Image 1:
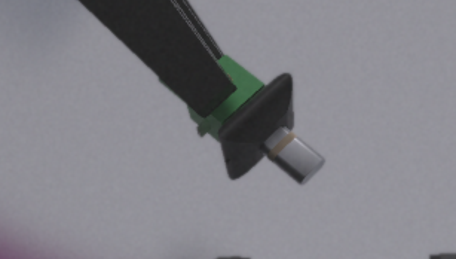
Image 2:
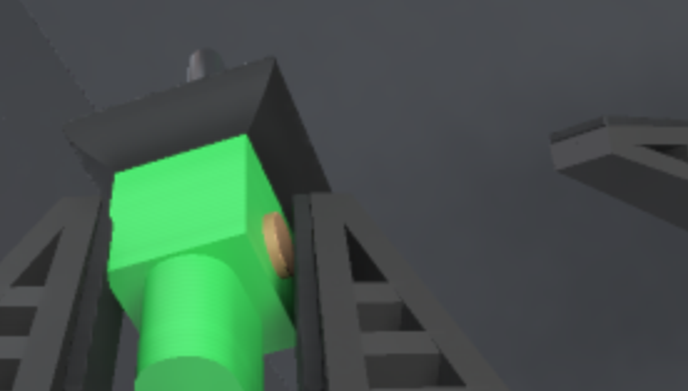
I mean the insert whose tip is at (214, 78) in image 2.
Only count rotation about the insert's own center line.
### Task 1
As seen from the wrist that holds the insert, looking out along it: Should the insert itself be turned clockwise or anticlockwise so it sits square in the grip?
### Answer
clockwise
